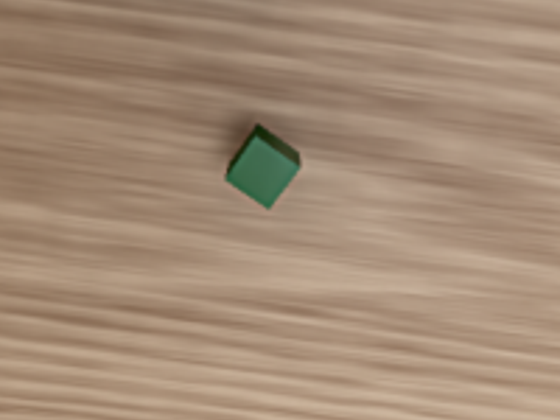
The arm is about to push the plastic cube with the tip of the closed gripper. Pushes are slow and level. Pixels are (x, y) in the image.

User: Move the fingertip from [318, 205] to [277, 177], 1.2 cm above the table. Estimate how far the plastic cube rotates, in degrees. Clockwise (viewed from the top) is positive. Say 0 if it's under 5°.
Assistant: 0
